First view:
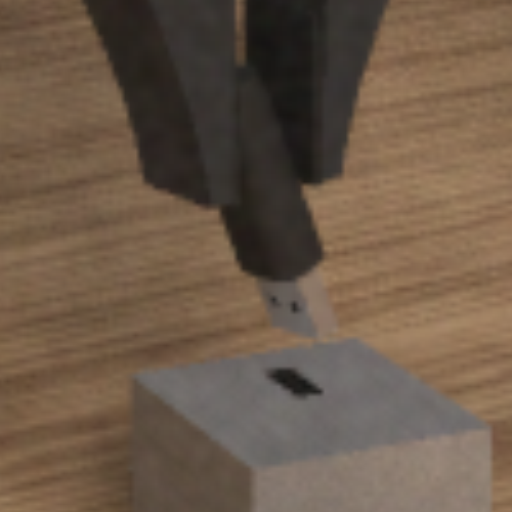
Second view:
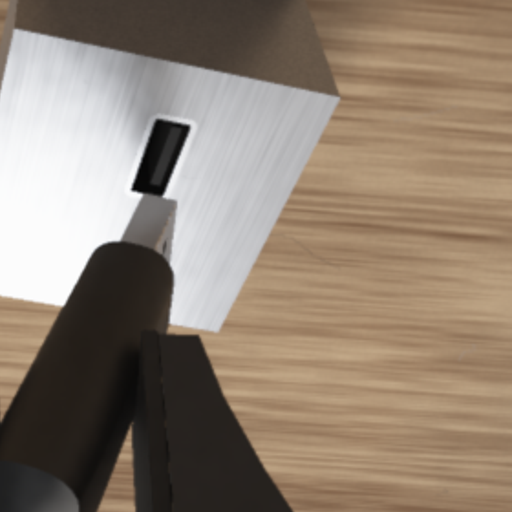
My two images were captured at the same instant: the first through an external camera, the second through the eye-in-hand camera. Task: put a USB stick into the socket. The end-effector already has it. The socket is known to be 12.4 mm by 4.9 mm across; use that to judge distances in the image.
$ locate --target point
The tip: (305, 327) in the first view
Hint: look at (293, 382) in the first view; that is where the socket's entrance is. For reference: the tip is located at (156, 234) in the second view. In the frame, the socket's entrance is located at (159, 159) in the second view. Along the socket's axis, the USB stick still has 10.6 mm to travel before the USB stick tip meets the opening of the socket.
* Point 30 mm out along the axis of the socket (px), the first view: (292, 204)
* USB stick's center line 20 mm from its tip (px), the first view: (267, 219)
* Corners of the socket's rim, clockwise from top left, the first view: (262, 372), (289, 367), (325, 392), (297, 397)
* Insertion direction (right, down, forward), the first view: [0.03, 0.98, 0.21]
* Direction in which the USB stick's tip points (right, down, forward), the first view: [0.34, 0.89, 0.29]
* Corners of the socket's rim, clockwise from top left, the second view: (155, 117), (192, 124), (163, 198), (128, 191)
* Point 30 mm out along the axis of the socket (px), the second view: (176, 325)
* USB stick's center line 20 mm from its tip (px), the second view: (110, 334)
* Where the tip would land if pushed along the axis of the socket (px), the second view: (151, 182)
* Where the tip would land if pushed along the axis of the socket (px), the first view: (305, 390)
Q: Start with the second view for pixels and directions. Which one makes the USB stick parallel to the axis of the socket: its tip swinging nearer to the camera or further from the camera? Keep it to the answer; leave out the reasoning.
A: Nearer
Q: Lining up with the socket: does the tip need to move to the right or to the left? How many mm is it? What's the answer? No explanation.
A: 1.3 mm right
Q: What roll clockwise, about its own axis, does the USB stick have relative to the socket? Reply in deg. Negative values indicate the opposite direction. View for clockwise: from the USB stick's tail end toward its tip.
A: -13
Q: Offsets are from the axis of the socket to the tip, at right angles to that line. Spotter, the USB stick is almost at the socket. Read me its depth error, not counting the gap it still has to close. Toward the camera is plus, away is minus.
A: -3.8 mm
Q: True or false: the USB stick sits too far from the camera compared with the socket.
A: True
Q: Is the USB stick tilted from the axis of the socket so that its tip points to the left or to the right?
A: Right
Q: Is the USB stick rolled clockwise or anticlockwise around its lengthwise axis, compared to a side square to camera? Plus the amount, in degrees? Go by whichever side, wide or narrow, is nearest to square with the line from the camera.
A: 15° anticlockwise
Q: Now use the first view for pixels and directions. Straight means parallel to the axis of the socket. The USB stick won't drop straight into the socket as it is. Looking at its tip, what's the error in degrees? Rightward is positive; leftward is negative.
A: +17°
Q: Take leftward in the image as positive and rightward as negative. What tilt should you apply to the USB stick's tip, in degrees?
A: 17°
